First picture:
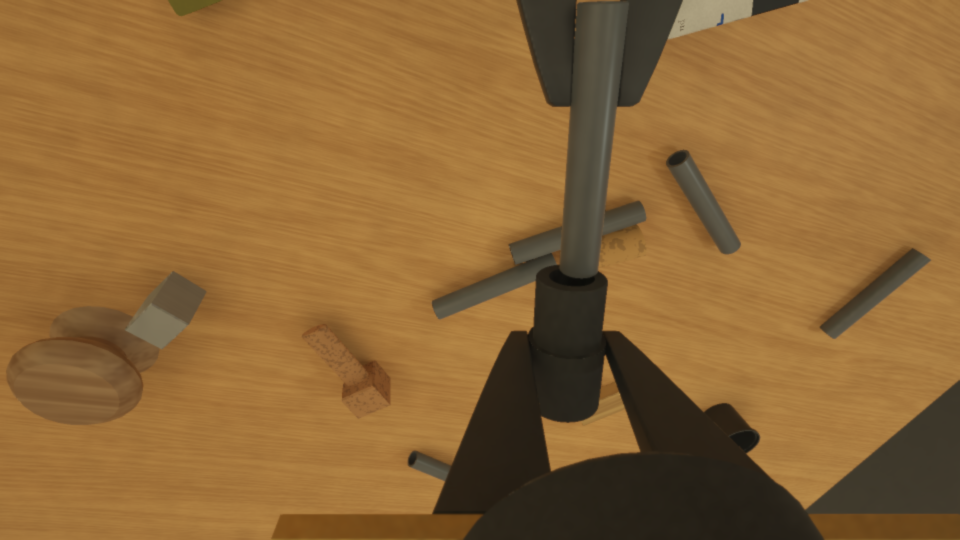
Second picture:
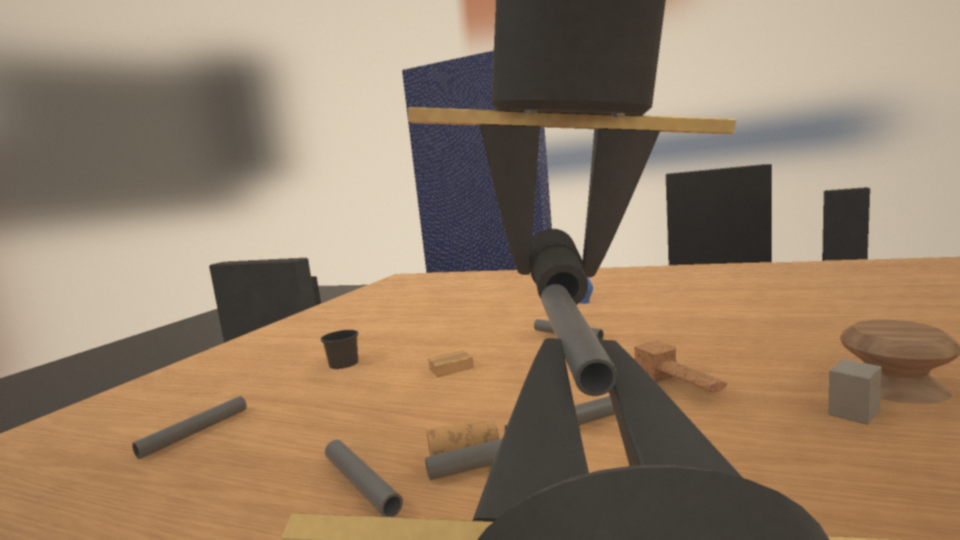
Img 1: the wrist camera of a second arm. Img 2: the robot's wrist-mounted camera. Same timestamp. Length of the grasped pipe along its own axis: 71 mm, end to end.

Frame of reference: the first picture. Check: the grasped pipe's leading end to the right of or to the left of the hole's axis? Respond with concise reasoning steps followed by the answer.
Tip at [578, 268], hole at [571, 277]
Gap along the axis ≈ 0.9 mm
Pushed straight in, it lands at [578, 271]
Its miss has a component of 6.1 px to the right
Scale that way ≈ 3.4 px/mm
Offset = 6.1 / 3.4 = 1.8 mm
Final answer: right

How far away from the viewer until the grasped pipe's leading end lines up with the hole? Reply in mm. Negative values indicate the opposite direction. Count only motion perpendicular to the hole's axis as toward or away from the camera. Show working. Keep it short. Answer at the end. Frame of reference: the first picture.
The first picture: tip at [578, 268], hole at [571, 277]
The second picture: tip at [554, 297], hole at [562, 287]
Let g be the gap along the axis, d the offset away from the first picture's camera, and s the offset to the right in the first picture
s ≈ 1.8 mm
In the first picture it looks 2.8 mm out along the axis: 0.92 g + 0.39 d = 2.8
In the second picture it looks -4.4 mm across the axis (right is positive): -0.57 d - 0.82 s = -4.4
Solving: g = 0.9 mm, d = 5.1 mm
Final answer: -5.1

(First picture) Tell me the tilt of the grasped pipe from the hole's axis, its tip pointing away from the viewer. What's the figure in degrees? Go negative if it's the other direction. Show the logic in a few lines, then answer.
If it were straight, the grasped pipe would be seen about 68° from end-on
It's seen about 60° from end-on
Its tail end leans 68 - 60 = 8° toward the viewer, so its tip points away from the viewer
Final answer: 8
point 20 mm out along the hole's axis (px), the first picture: [577, 211]
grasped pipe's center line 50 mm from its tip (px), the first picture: [594, 96]
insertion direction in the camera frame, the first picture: [0.00, 0.92, 0.38]
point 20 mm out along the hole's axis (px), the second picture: [569, 308]
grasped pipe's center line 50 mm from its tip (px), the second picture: [580, 346]
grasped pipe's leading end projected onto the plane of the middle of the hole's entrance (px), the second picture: [554, 296]

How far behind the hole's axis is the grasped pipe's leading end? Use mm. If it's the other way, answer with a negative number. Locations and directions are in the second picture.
3.3

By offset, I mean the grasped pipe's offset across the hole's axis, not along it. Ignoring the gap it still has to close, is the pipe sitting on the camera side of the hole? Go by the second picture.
No
